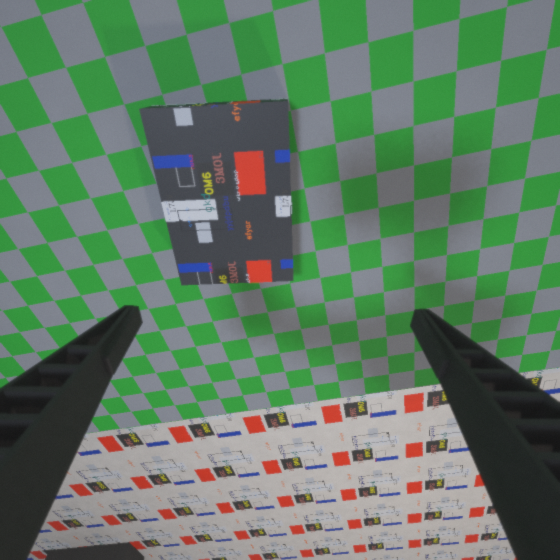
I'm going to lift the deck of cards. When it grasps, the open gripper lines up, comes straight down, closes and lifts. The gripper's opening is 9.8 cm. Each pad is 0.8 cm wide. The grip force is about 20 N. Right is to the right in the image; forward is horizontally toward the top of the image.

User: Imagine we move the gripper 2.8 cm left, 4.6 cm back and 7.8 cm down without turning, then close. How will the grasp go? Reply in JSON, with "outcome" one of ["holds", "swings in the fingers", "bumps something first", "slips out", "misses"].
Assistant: {"outcome": "misses"}

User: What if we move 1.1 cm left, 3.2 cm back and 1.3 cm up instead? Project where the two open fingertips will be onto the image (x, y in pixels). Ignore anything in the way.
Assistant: (118, 401) and (376, 403)

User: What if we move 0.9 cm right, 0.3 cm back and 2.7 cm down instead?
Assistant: (184, 281) and (408, 284)

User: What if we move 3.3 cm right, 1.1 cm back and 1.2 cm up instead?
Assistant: (230, 359) and (509, 362)
